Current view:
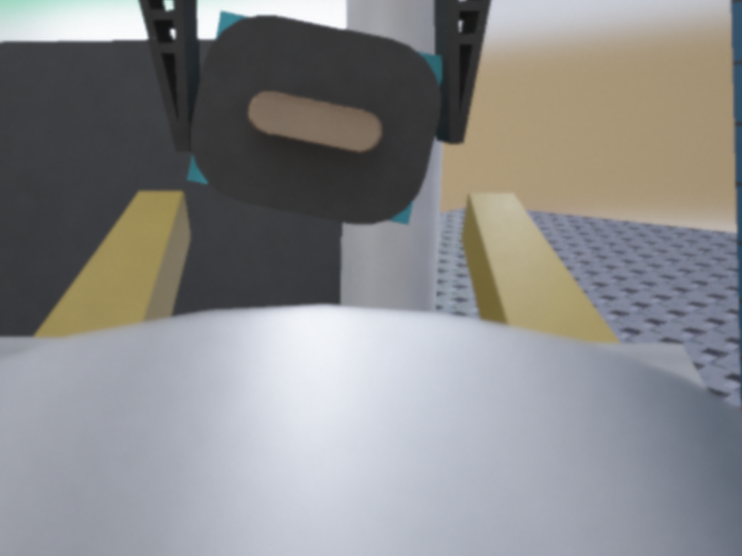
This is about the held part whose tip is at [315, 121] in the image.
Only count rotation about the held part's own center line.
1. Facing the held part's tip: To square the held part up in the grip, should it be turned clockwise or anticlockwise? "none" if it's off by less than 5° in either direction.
anticlockwise
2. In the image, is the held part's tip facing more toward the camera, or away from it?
toward
